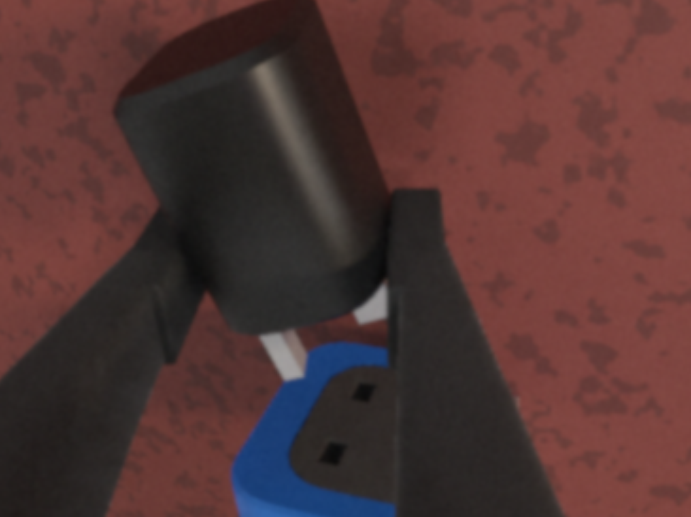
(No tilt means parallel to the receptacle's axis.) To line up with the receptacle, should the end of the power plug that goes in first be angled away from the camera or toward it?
toward
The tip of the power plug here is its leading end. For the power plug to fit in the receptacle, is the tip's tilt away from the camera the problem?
Yes
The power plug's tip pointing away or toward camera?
away
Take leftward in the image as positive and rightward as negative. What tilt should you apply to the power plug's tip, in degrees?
18°
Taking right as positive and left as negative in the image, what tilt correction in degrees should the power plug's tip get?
-18°
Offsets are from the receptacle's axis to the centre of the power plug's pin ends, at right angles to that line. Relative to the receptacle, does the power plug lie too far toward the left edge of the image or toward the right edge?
It lies too far toward the left edge.
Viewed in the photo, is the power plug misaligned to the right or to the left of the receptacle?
Left
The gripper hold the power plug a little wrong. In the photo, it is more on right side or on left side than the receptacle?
Left side
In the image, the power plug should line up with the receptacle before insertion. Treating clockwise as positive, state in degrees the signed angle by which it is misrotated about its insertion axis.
-15°
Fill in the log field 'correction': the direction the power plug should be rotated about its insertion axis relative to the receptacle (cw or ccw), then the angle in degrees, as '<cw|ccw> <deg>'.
cw 15
